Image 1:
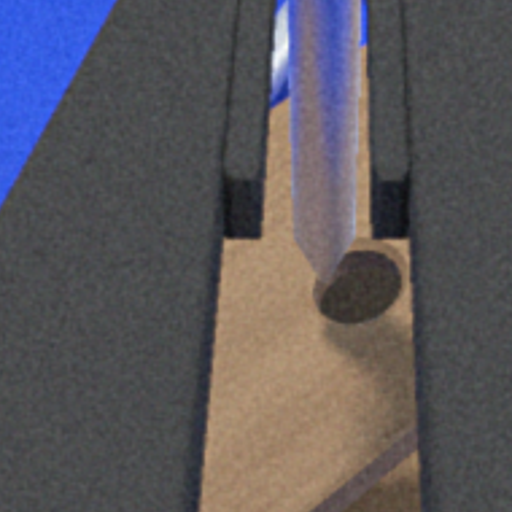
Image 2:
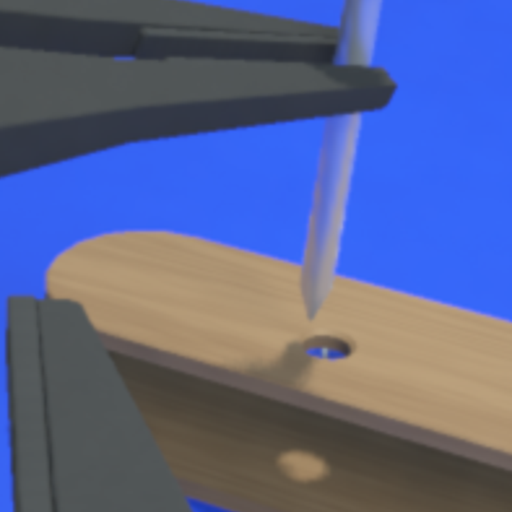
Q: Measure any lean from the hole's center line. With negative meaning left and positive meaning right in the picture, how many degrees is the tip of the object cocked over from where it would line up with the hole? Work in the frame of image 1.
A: -10°

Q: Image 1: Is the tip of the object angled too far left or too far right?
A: Too far left

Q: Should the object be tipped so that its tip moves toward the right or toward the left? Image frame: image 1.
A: Its tip should move toward the right.

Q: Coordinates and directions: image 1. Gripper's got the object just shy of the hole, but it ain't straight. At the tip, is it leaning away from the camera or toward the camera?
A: Away

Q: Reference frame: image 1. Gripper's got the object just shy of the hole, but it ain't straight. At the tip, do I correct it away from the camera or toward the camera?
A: Toward

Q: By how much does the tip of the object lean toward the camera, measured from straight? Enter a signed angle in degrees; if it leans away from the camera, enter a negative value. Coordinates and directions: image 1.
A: -10°

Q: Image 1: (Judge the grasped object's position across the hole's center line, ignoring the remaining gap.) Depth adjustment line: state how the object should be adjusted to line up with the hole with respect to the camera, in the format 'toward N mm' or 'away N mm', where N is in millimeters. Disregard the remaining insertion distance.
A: away 2.1 mm

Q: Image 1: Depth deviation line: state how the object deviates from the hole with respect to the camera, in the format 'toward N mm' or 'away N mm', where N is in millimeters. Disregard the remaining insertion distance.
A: toward 2.1 mm

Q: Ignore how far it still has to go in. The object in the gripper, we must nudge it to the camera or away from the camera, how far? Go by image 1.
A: Away from the camera, 2.1 mm.

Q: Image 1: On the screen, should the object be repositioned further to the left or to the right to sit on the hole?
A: It should be repositioned further to the right.

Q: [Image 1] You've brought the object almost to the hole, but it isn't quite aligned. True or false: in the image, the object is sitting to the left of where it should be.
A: True
